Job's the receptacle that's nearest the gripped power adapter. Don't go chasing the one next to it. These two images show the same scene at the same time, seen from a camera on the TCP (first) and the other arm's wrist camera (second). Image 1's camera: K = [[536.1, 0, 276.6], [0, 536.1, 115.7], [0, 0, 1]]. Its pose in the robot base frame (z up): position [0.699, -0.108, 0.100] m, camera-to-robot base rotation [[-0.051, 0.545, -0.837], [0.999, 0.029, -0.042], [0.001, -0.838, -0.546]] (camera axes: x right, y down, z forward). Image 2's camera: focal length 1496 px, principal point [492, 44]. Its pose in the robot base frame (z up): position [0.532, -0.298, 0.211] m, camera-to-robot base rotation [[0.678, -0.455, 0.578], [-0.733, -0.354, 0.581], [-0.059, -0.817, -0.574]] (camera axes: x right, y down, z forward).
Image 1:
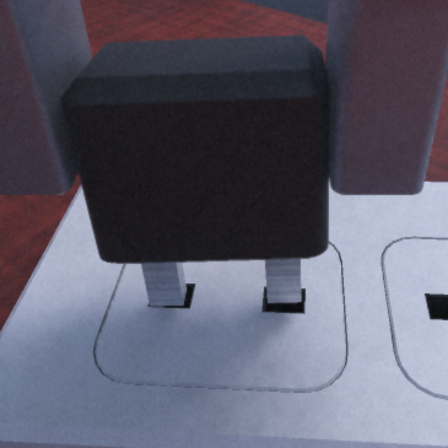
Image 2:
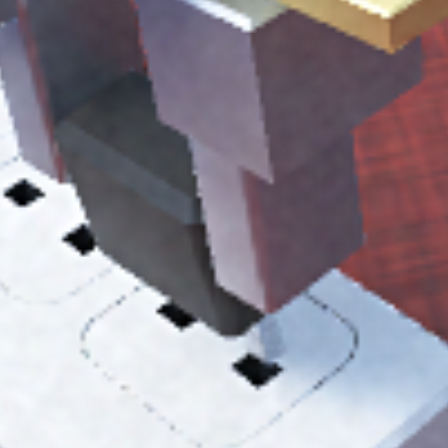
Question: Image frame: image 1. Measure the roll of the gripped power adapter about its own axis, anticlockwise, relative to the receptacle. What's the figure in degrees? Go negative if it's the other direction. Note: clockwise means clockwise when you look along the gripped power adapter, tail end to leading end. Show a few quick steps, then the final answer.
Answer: Across its leading end, its midline runs from [152, 300] to [301, 295]
Matched to the receptacle, that would run from [153, 297] to [301, 298]
So it's rolled about 3° anticlockwise
Final answer: 3
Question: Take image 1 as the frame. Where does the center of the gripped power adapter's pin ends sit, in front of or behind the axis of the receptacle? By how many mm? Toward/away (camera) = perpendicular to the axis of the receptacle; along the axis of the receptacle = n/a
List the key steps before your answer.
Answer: Image 1: leading end at [226, 298], receptacle at [227, 297]
Image 2: leading end at [224, 323], receptacle at [218, 339]
Let g be the gap along the axis, d the offset away from image 1's camera, and s the offset to the right in image 1
s ≈ -0.2 mm
In image 1 it looks -0.1 mm out along the axis: 0.62 g + 0.78 d = -0.1
In image 2 it looks 2.5 mm out along the axis: 0.72 g - 0.45 d + 0.53 s = 2.5
Solving: g = 2.4 mm, d = -2.0 mm
Final answer: in front, 2.0 mm
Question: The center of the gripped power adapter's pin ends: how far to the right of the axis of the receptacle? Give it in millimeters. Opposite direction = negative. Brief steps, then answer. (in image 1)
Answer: Leading end at [226, 298], receptacle at [227, 297]
Gap along the axis ≈ 2.4 mm
Pushed straight in, it lands at [227, 306]
Its miss has a component of 1.3 px to the left
Scale that way ≈ 5.2 px/mm
Offset = 1.3 / 5.2 = 0.2 mm
Final answer: -0.2
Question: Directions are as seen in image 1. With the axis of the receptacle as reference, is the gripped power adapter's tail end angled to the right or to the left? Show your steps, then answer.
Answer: Leading end at [226, 298]
30 mm back along its center line: [211, 164]
If it were straight, that would be at [217, 175]
The difference has a component of 5.0 px to the left
At about 6.24 px/mm, that's 5.0 / 6.24 = 0.8 mm
Its tail end leans asin(0.8 / 30) = 2° that way, so its leading end points to the right
Final answer: left
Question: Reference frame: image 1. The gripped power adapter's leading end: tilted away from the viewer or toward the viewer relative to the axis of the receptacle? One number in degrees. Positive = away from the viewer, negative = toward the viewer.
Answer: -6
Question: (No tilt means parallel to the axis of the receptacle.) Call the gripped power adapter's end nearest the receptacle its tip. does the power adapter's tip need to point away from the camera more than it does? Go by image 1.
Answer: yes
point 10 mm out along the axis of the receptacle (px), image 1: [225, 262]
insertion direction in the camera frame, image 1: [0.00, 0.84, 0.55]
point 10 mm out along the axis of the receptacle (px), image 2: [209, 300]
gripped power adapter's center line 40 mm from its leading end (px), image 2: [173, 170]
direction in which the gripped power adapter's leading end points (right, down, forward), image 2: [0.09, 0.75, 0.65]
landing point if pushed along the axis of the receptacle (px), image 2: [226, 332]
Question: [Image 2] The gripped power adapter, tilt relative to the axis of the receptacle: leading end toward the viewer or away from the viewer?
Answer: away
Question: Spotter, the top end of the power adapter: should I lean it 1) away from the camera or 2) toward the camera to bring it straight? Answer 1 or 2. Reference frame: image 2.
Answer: 1
